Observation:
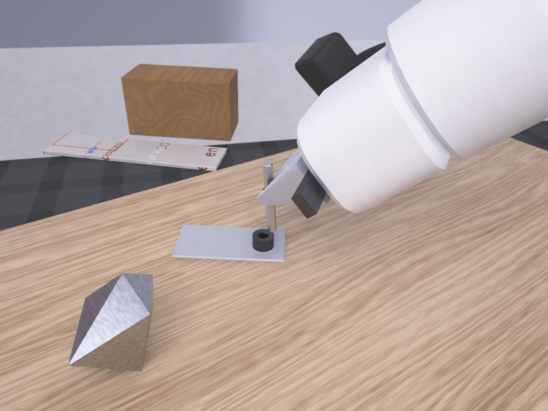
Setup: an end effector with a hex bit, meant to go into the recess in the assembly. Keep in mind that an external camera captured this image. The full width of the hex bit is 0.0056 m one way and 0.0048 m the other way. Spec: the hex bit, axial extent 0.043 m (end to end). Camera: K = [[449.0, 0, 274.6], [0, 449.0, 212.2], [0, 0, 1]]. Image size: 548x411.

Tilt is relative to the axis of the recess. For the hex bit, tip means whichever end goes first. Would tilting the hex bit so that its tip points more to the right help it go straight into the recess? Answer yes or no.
no
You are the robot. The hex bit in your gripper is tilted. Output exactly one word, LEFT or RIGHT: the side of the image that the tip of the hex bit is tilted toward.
RIGHT
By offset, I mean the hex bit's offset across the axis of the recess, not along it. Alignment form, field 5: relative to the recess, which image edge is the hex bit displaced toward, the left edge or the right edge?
Right edge
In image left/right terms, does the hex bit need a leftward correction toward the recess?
Yes
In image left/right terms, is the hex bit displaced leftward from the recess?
No
